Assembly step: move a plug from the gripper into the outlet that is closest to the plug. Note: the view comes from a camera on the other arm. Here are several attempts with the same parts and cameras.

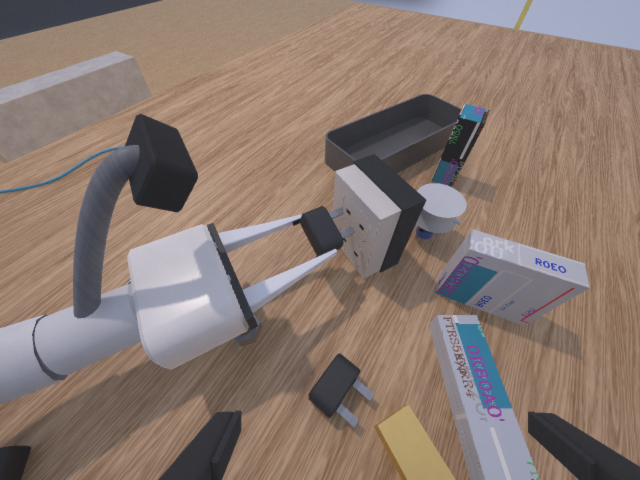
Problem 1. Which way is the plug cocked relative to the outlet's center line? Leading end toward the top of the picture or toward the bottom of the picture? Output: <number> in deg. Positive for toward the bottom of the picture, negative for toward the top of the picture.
0
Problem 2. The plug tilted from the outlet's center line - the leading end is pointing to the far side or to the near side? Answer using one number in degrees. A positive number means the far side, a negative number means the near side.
0
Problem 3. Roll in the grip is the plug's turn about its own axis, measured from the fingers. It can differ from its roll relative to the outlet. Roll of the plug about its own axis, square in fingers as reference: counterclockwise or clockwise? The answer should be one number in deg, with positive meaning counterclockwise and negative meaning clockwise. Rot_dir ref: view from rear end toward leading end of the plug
-19
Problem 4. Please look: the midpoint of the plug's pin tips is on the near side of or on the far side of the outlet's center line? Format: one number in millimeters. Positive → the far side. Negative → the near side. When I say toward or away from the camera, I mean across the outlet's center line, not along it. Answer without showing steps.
5.5
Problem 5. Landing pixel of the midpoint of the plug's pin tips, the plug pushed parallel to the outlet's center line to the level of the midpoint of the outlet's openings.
(351, 218)
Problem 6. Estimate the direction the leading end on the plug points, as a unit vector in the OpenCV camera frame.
[0.87, -0.39, 0.31]

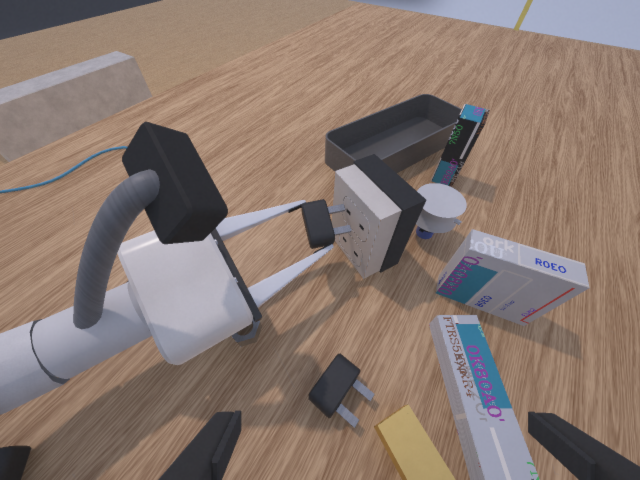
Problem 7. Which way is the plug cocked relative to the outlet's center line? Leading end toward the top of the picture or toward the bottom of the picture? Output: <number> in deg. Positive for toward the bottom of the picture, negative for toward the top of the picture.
11
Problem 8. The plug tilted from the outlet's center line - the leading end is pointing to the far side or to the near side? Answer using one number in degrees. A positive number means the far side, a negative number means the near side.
-11
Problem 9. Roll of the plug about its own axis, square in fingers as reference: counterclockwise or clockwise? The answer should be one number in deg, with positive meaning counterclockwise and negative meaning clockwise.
2
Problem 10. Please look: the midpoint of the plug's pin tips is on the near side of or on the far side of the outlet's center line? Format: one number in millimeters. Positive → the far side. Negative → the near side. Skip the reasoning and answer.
4.8
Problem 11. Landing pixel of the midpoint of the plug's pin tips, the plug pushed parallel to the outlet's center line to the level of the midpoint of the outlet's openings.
(351, 216)
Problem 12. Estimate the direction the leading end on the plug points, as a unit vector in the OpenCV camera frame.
[0.97, -0.21, 0.12]

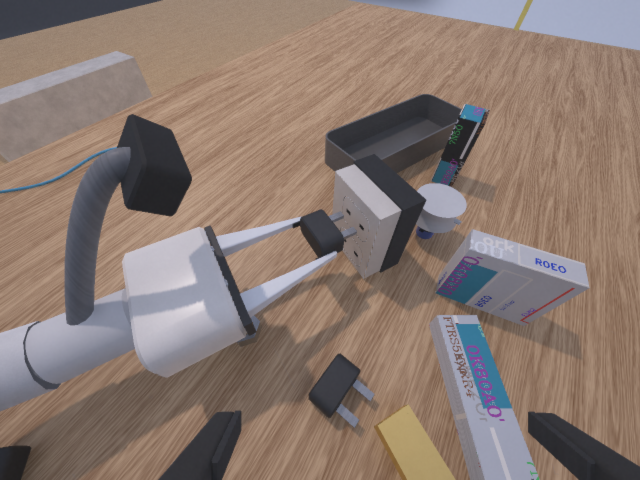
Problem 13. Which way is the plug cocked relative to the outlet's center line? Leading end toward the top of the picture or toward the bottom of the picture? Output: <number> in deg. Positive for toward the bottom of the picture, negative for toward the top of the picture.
0
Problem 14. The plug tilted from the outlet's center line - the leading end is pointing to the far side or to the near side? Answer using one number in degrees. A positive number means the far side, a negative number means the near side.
0
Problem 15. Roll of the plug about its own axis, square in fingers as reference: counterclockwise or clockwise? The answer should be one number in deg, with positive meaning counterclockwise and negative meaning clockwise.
0
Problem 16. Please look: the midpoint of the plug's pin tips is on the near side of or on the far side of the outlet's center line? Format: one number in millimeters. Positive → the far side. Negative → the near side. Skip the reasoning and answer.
0.0
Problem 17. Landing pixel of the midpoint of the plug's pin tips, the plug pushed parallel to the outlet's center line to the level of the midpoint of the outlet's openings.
(354, 219)
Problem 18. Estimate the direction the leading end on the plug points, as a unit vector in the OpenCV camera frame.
[0.87, -0.38, 0.31]

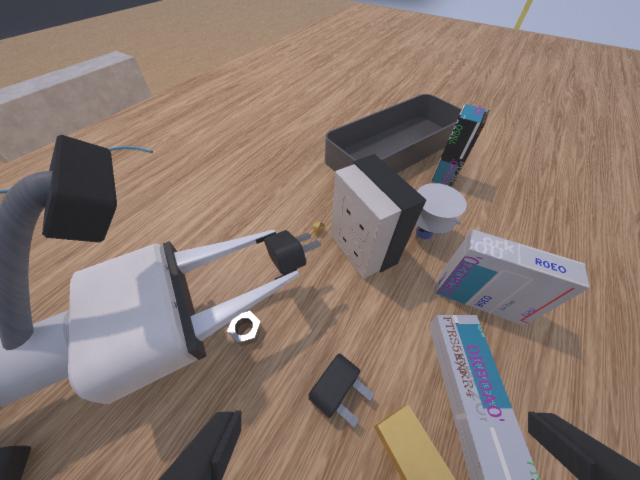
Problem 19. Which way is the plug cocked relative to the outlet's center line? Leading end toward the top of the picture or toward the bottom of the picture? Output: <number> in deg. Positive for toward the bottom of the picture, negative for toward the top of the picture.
1
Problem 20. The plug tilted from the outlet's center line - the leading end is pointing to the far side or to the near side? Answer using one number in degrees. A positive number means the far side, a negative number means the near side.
-1
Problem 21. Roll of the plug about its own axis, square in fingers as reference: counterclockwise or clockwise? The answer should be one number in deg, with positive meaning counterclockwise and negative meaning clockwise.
29
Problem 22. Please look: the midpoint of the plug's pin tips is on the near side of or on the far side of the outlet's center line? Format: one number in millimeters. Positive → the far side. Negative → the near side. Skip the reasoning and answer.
2.1
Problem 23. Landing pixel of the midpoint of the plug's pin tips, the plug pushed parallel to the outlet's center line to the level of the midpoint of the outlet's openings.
(354, 221)
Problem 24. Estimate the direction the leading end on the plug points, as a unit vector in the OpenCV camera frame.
[0.88, -0.37, 0.29]

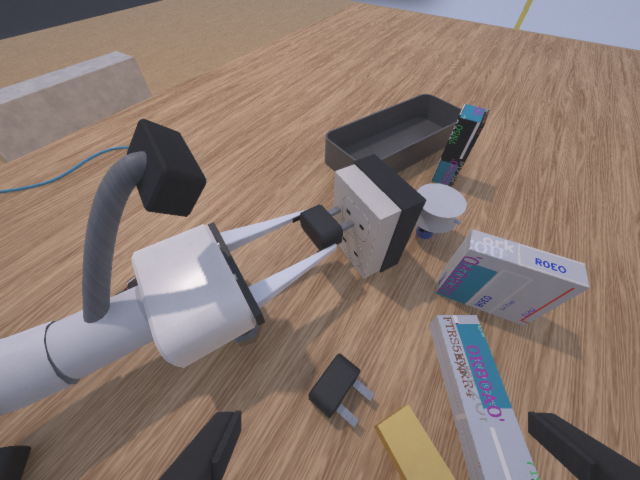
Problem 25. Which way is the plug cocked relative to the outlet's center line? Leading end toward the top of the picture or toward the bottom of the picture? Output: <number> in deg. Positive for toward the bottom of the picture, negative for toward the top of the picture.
-2
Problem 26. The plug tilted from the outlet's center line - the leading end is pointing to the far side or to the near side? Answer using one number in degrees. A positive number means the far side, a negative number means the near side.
2
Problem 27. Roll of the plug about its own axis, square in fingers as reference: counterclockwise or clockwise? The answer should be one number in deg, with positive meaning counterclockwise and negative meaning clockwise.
4
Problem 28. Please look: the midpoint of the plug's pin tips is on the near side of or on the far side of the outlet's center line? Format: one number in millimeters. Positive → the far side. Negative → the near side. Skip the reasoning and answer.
12.3
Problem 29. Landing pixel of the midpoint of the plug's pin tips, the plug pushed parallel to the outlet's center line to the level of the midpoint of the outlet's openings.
(346, 215)
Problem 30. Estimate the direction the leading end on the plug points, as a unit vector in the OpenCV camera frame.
[0.84, -0.42, 0.34]

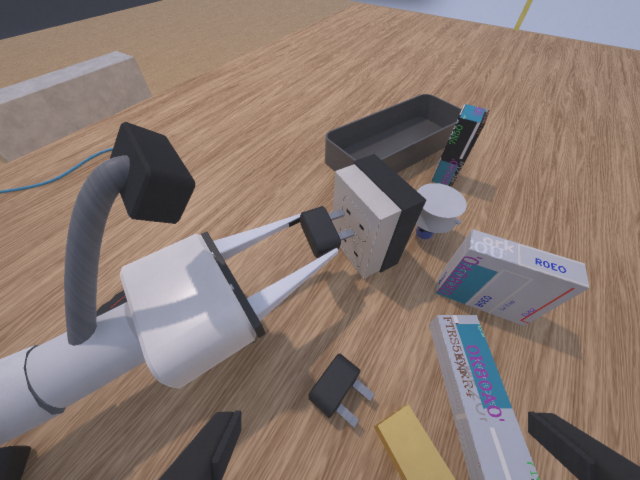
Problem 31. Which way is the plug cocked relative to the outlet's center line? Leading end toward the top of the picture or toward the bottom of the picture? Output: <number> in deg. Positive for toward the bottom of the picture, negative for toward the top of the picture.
4
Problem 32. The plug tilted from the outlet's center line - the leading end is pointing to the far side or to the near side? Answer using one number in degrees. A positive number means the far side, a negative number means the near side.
-4
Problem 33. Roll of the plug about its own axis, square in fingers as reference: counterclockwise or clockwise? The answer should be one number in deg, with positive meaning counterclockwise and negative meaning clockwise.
-13
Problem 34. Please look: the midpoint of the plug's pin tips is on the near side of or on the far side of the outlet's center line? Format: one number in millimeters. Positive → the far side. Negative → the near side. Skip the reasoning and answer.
0.1
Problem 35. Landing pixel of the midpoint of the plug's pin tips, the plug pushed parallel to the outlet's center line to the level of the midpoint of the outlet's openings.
(354, 219)
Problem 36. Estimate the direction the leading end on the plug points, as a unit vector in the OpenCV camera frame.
[0.92, -0.32, 0.24]

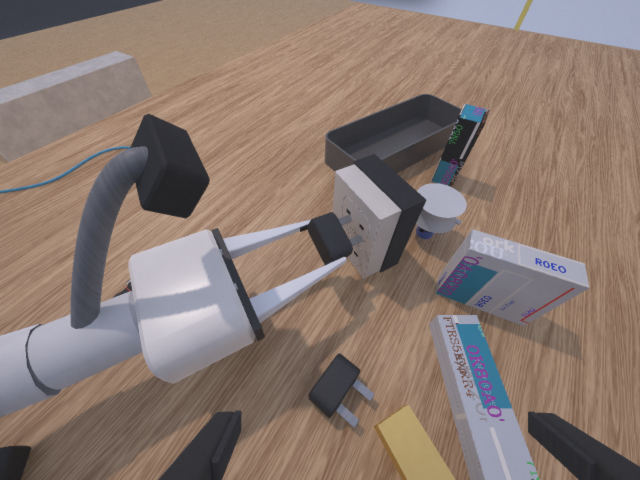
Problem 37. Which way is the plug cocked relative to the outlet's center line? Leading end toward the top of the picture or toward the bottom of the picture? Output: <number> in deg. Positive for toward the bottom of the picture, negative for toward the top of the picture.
2
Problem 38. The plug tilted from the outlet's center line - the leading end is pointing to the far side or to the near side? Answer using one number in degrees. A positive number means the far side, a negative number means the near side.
5
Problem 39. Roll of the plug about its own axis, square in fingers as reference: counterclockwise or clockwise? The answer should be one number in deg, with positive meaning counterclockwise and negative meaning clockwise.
-20
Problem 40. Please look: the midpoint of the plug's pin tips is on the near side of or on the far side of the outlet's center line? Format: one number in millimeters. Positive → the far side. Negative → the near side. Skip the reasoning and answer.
0.0
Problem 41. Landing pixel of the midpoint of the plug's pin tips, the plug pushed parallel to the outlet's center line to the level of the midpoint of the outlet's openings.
(358, 227)
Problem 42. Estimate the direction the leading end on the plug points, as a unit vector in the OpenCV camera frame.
[0.86, -0.34, 0.39]

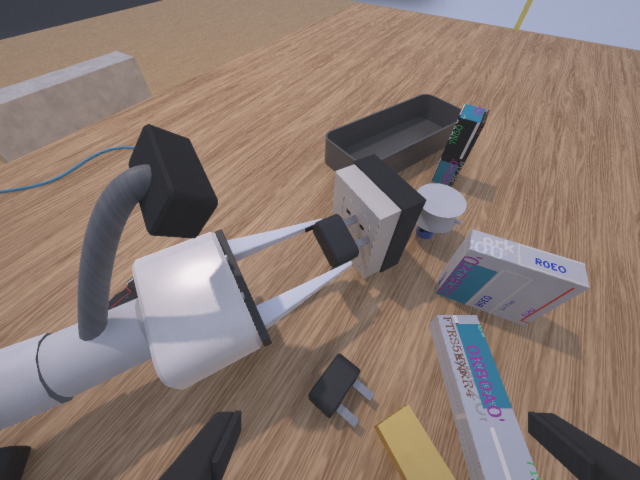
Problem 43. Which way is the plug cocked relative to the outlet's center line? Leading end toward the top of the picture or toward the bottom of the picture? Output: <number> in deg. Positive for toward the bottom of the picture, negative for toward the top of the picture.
0
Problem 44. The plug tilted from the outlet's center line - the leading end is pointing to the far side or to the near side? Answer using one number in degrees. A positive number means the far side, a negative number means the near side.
0
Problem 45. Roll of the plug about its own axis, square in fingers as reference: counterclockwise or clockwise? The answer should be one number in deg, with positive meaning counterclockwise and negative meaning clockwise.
-16
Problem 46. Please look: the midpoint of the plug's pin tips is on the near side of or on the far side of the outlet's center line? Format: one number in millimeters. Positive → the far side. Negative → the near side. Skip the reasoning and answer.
-7.0
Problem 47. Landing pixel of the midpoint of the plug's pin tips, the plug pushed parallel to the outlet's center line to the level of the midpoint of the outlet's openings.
(362, 228)
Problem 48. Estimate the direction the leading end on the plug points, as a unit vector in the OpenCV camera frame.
[0.87, -0.39, 0.31]
